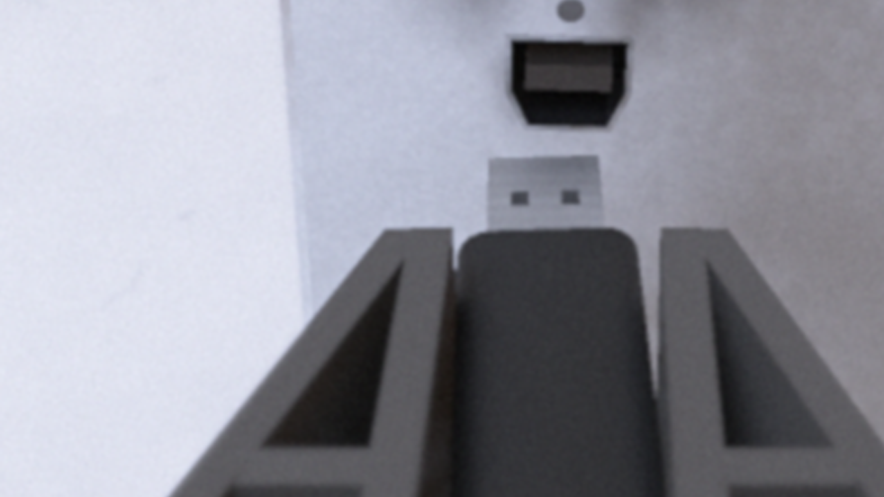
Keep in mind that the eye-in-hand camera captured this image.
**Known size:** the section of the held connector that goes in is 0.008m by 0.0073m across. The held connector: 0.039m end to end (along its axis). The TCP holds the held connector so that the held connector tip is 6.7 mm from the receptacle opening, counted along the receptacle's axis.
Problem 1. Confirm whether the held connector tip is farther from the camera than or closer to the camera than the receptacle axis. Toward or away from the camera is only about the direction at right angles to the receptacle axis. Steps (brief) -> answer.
Leading end at [543, 197], receptacle at [568, 84]
Gap along the axis ≈ 6.7 mm
Pushed straight in, it lands at [546, 141]
Its miss has a component of 58.5 px farther from the camera
Scale that way ≈ 10.68 px/mm
Offset = 58.5 / 10.68 = 5.5 mm
Final answer: Farther
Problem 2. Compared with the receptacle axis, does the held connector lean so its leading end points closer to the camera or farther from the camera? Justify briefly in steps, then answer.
If it were straight, the held connector would be seen about 39° from end-on
It's seen about 33° from end-on
Its tail end leans 39 - 33 = 6° closer to the camera, so its leading end points farther from the camera
Final answer: Farther
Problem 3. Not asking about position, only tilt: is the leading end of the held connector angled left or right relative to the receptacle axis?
Left
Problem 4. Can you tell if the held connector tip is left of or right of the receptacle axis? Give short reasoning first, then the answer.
Leading end at [543, 197], receptacle at [568, 84]
Gap along the axis ≈ 6.7 mm
Pushed straight in, it lands at [546, 141]
Its miss has a component of 20.2 px left
Scale that way ≈ 13.3 px/mm
Offset = 20.2 / 13.3 = 1.5 mm
Final answer: Left
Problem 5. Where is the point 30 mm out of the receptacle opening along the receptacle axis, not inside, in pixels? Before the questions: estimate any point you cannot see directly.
[560, 369]
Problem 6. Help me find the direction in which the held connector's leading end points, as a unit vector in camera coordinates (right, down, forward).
[-0.05, -0.48, 0.88]
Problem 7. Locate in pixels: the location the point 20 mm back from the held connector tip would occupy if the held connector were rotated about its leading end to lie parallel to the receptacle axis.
[535, 393]
